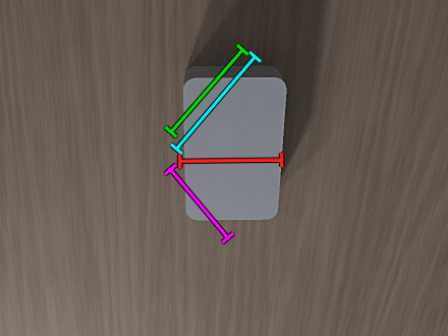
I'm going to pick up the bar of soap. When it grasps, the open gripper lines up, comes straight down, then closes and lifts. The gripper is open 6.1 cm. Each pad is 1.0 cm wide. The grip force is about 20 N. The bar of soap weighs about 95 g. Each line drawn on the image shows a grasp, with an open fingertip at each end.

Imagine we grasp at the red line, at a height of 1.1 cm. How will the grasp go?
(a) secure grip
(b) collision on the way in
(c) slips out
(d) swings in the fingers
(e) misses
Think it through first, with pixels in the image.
Open fingertips: [179, 161] and [281, 159]
Way in: clear.
The fingers overlap it by 1.4 cm from their tips.
Width at the pads: 5.5 cm
Once gripped, the pads press on it head-on.
Weight: about 95 g
Center of mass: [232, 145], 1.0 cm horizontally from the middle of where it's gripped
The pads can hold that.
Answer: a
